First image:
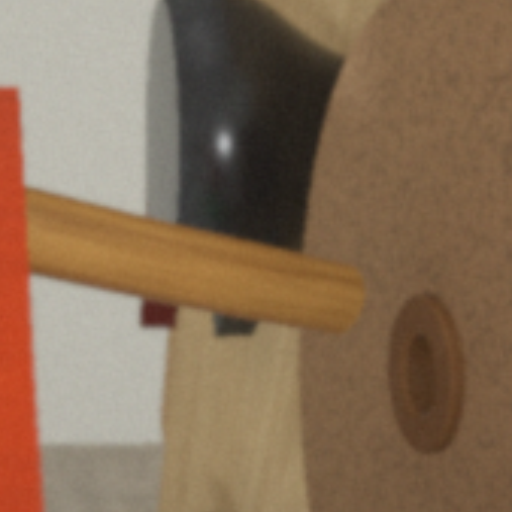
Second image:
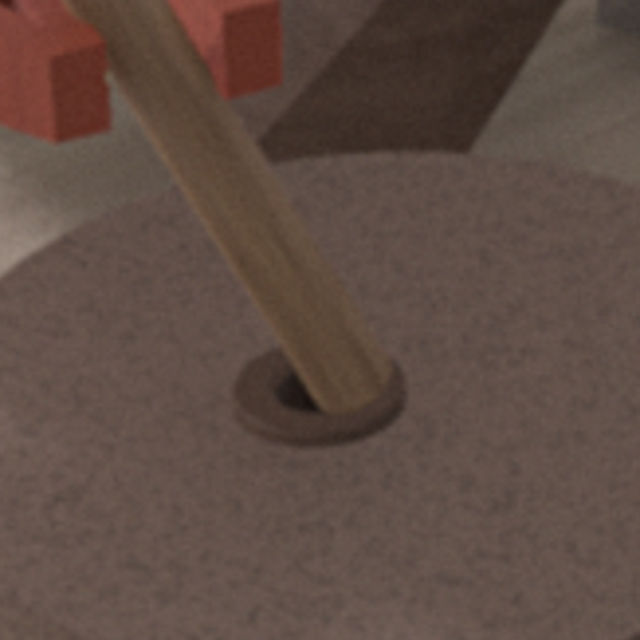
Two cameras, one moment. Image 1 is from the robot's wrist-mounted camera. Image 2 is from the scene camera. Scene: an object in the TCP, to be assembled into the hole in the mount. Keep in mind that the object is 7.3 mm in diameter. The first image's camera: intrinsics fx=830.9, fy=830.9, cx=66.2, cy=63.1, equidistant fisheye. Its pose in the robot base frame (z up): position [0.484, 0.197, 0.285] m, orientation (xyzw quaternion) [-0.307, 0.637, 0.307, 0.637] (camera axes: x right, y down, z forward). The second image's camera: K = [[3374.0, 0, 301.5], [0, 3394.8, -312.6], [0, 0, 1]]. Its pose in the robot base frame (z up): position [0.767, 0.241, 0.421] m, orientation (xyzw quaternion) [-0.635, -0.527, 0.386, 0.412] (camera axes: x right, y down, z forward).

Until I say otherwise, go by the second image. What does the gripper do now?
Tilt the object's back end 23.7 deg right and 5.9 deg away from the camera, pivoting on its leading end. Move the object 3.4 mm left and 9.1 mm away from the camera. Then guide it straight in.
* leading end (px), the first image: (344, 300)
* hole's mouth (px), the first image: (416, 374)
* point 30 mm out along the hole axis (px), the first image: (109, 393)
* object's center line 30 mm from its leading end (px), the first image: (80, 242)
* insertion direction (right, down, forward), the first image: [1.00, 0.00, 0.00]
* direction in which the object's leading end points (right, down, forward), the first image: [0.91, 0.29, 0.29]
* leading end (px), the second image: (357, 386)
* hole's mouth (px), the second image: (318, 384)
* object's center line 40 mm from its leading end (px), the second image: (143, 45)
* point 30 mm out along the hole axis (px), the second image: (299, 90)
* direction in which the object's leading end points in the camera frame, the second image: [0.45, 0.79, 0.42]
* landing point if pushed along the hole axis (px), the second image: (360, 439)
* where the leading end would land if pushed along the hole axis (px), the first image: (392, 296)
